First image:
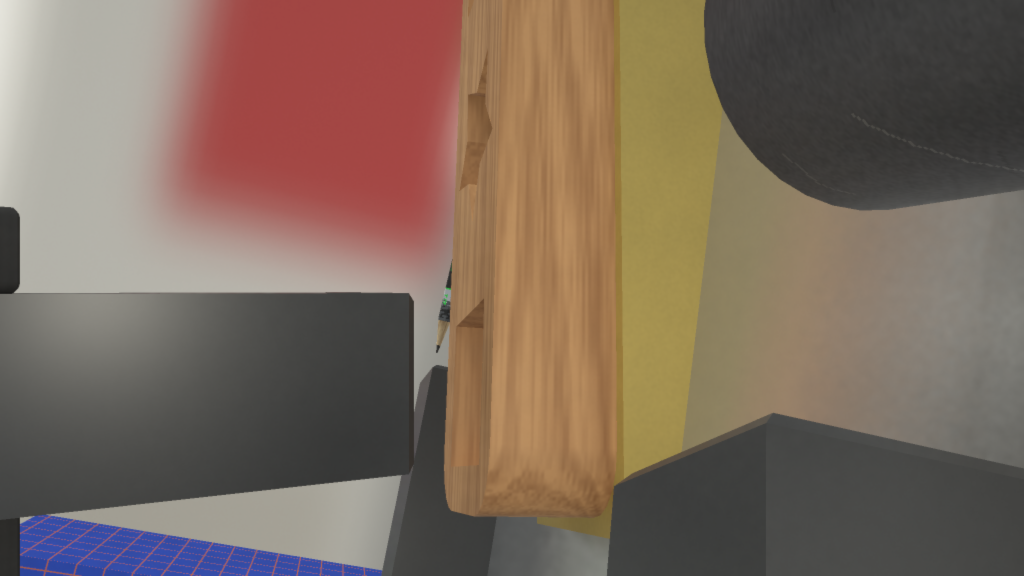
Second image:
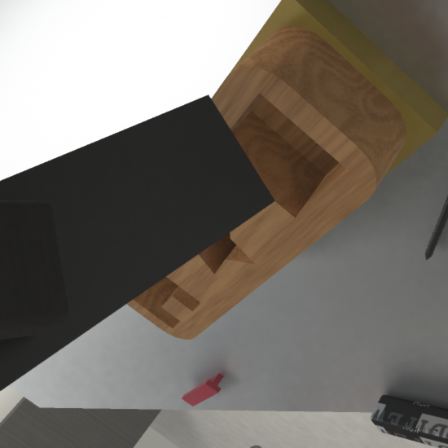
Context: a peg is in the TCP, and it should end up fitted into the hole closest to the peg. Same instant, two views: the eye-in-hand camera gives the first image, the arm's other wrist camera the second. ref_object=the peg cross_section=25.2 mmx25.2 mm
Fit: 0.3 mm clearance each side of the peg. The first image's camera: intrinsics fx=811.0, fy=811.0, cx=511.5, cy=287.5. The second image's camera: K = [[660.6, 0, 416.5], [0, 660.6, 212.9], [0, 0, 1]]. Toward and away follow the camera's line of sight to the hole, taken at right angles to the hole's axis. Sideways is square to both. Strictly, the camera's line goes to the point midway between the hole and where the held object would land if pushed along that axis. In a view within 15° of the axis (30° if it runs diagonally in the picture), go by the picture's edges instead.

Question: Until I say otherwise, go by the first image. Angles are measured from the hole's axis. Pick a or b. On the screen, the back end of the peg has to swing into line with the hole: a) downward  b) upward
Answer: b

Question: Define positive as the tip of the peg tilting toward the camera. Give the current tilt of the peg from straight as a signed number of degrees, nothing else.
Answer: -14

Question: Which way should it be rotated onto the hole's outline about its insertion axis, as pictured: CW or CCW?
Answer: CCW

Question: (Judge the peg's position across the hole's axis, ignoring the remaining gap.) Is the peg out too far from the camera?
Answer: No

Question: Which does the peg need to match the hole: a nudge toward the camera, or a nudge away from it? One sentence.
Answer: It needs a nudge away from the camera.

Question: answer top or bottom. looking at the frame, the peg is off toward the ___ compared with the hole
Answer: top
